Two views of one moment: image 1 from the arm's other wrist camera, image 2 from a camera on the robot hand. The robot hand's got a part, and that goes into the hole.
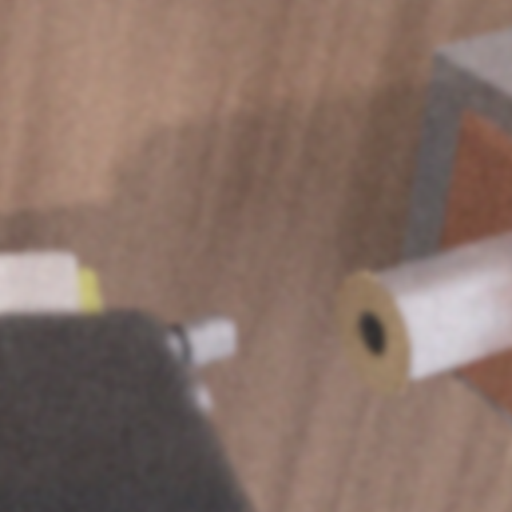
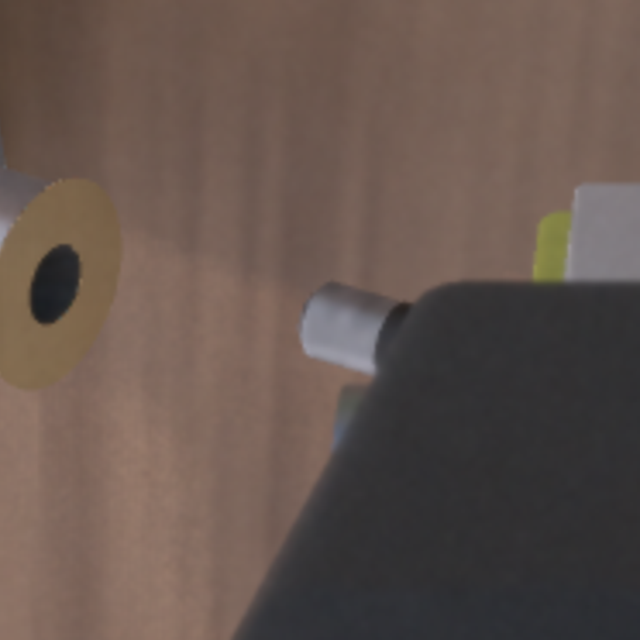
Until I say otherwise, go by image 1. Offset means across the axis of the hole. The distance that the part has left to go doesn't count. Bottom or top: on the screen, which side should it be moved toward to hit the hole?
bottom
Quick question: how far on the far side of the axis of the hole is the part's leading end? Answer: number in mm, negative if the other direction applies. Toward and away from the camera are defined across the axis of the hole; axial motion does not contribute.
+2.2
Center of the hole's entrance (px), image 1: [372, 333]
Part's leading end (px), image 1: [227, 331]
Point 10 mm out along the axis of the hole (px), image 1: [264, 368]
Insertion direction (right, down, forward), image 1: [0.91, -0.24, 0.34]
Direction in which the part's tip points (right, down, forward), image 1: [0.91, -0.24, 0.35]
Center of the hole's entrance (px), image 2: [54, 284]
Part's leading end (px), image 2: [313, 316]
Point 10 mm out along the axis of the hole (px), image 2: [244, 341]
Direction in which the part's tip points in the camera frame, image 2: [-0.91, -0.23, 0.35]
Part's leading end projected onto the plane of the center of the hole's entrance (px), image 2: [111, 256]
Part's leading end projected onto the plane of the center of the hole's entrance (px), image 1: [343, 295]
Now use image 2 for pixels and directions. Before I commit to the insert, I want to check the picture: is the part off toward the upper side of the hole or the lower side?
It's off toward the upper side in the picture.
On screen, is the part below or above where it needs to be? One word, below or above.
above
